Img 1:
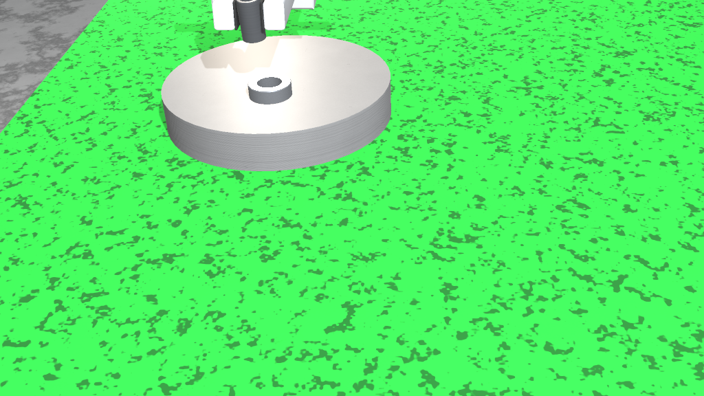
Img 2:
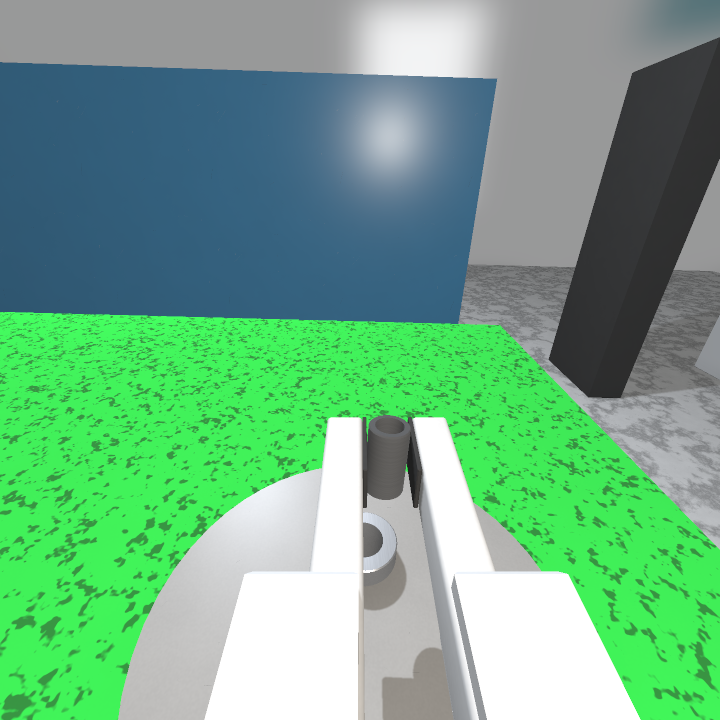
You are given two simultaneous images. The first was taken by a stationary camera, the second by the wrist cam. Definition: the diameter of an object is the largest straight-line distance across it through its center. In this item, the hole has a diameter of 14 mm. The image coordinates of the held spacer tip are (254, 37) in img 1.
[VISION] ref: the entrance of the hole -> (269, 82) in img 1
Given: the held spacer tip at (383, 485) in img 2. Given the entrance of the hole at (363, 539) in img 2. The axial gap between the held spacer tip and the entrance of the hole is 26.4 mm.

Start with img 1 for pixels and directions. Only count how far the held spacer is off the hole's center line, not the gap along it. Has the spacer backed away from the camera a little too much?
Yes
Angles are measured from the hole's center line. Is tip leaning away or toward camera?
away
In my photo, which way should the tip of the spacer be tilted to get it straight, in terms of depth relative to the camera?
Toward the camera
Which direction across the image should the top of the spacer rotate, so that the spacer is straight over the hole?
Right
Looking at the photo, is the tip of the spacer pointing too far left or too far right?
It's pointing too far right.
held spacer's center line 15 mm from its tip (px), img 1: (250, 11)
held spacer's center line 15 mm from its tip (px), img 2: (387, 447)
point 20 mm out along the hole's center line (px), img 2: (365, 498)
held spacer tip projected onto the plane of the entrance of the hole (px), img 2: (379, 539)
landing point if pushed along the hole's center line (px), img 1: (259, 82)
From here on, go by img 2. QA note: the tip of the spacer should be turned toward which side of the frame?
Right
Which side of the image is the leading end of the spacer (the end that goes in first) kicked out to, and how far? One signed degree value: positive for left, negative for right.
2°
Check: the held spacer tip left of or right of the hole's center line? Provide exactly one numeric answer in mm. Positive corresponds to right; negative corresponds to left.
5.6
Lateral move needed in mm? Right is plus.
-5.6 mm
